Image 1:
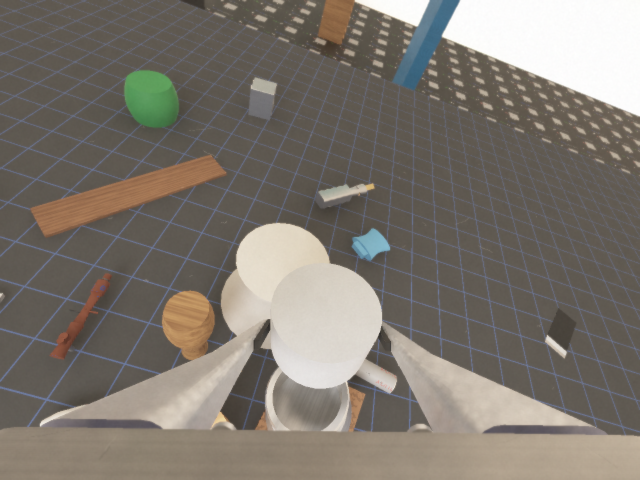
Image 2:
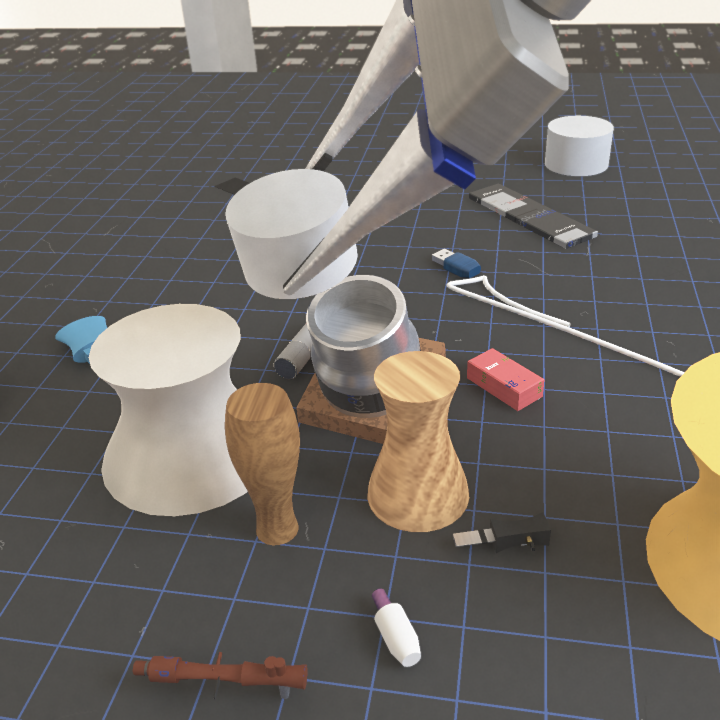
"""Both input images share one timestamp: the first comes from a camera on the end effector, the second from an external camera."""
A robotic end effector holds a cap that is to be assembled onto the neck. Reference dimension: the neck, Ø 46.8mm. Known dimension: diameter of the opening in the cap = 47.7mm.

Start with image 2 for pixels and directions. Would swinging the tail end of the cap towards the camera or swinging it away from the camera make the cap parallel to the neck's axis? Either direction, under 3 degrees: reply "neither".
Towards

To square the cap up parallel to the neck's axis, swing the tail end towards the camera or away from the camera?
Towards

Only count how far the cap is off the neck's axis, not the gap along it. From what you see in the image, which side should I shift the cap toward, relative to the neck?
The right

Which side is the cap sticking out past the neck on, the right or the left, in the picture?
left

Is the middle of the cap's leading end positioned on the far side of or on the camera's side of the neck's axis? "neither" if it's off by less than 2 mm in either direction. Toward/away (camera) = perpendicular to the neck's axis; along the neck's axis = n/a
Far side

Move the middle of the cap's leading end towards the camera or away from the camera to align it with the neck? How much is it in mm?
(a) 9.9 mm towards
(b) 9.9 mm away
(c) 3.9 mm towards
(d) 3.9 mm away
a
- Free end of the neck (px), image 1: [307, 394]
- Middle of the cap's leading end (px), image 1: [319, 337]
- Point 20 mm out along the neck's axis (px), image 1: [305, 381]
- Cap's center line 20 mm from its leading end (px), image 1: [323, 319]
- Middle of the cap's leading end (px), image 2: [300, 262]
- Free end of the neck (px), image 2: [355, 309]
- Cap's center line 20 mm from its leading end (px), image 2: [291, 225]
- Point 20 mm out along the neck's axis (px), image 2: [347, 279]
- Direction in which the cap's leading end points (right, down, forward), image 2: [0.16, 0.71, 0.68]
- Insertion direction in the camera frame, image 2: [0.16, 0.62, 0.76]
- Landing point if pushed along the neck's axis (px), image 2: [313, 305]
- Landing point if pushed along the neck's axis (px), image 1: [319, 359]

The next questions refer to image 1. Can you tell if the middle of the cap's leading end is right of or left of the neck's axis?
Right
